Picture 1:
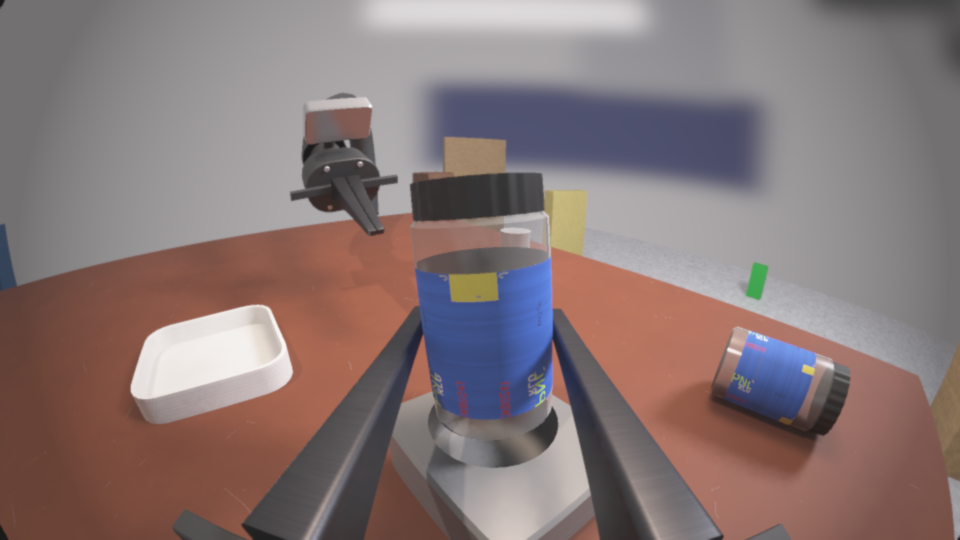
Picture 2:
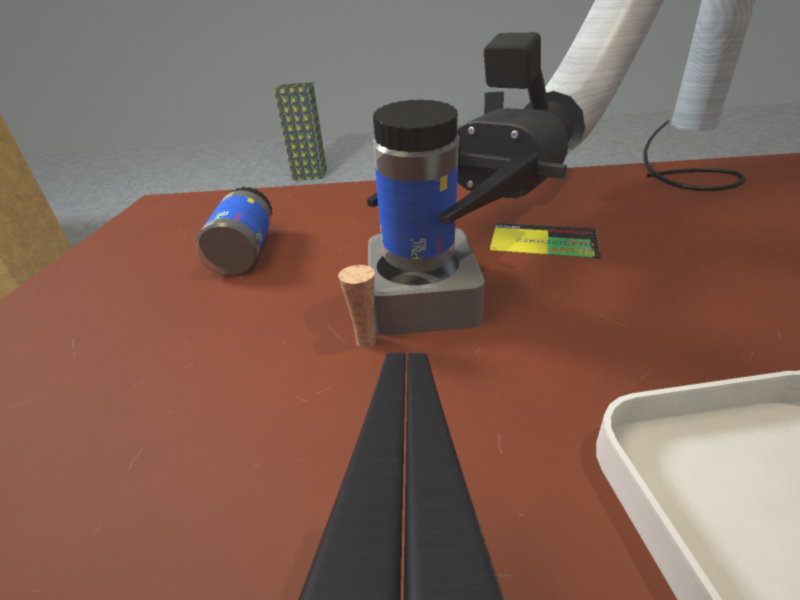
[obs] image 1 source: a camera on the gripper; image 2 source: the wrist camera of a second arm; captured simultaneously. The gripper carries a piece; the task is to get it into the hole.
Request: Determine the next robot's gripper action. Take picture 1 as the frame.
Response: Tilt the piece's upper end 5 degrees to the right and 5 degrees nearer to the camera, pivoting on its bottom. Then slide it straight in.
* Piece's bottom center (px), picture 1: (493,406)
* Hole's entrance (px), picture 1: (493,418)
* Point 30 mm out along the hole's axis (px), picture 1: (495,360)
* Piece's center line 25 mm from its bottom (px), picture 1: (489,352)
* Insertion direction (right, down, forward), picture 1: [-0.01, 0.95, 0.30]
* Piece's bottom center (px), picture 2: (418,252)
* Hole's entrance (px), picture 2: (417,263)
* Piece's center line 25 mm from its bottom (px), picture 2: (417,218)
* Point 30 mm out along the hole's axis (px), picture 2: (415,221)
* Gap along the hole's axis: 7.9 mm
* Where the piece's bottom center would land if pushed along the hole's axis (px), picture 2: (418,262)
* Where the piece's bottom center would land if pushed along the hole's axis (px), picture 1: (493,420)
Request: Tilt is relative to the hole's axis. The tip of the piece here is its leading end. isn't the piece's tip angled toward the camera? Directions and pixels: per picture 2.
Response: no
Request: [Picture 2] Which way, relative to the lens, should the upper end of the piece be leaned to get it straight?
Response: Away from the lens
